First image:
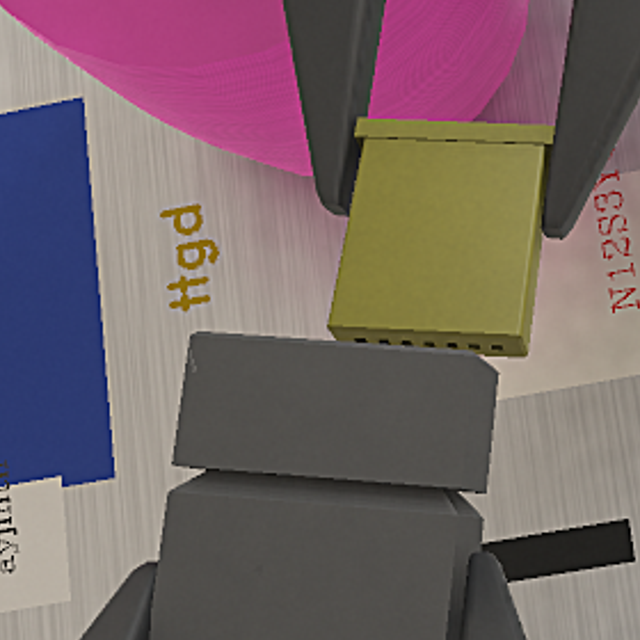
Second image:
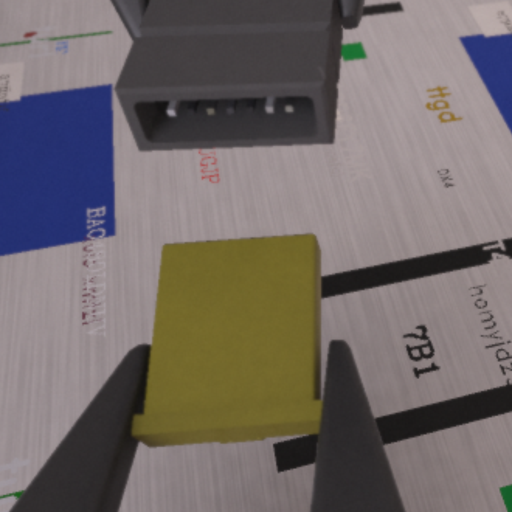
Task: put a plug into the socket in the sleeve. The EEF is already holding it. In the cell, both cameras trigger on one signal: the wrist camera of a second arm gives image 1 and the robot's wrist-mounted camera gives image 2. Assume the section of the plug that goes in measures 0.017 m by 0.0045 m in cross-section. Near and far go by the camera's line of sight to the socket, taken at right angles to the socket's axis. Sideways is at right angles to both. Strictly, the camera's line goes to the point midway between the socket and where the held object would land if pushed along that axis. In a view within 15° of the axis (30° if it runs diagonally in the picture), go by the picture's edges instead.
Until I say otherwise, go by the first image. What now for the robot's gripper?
Tilt the plug's tail end 3° left and 14° toward the camera, pivoting on its leading end. Shift the plug 5.9 mm left and 14.4 mm toward the camera. Then guide it straight in.
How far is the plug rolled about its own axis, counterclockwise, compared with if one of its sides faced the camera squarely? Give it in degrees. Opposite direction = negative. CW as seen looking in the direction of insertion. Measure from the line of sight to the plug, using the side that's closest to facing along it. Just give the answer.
-16
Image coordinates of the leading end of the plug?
[428, 344]
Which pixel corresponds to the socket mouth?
[351, 349]
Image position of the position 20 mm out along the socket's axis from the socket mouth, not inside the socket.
[382, 90]
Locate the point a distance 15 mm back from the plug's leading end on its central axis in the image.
[452, 196]
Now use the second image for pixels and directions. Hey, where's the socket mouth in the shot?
[228, 119]
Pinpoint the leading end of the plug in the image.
[243, 246]
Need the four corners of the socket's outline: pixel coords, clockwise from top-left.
[131, 102], [312, 95], [319, 136], [147, 143]
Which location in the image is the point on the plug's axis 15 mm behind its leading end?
[237, 372]
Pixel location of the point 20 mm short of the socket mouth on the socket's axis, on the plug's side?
[194, 267]
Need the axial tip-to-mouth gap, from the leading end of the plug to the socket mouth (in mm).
3.3 mm
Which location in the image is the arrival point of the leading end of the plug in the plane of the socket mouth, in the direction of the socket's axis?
[247, 226]
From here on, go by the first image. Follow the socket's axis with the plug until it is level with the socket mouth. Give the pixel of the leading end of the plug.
[424, 381]
